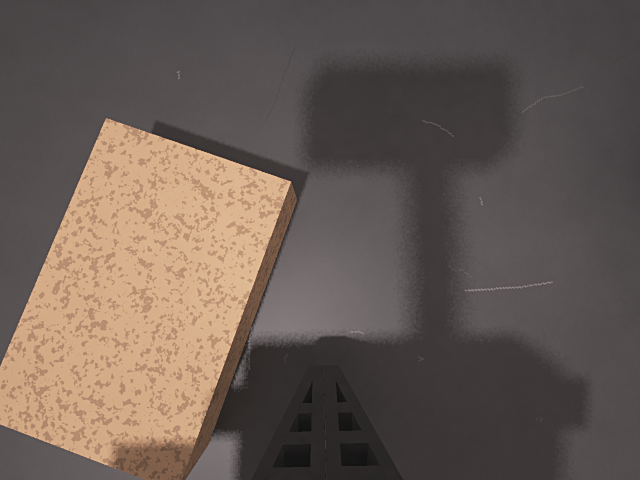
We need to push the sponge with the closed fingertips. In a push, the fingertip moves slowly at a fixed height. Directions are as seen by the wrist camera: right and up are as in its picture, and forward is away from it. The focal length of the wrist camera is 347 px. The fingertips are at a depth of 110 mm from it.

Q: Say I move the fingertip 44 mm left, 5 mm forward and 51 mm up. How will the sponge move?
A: It slides, and turns counterclockwise by about 25° (seen from above).
